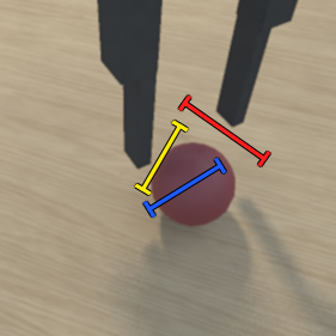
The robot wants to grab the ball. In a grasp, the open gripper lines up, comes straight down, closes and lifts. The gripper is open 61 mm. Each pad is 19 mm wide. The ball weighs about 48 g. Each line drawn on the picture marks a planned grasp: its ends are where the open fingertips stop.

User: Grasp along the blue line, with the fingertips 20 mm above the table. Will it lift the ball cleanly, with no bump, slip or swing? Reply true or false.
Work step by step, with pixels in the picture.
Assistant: Open fingertips: (149, 209) and (220, 165)
Way in: clear.
The fingers overlap it by 34 mm from their tips.
Width at the pads: 53 mm
Once gripped, the pads press on it head-on.
Weight: about 48 g
Center of mass: (192, 183), 4 mm horizontally from the middle of where it's gripped
The pads can hold that.
Answer: true
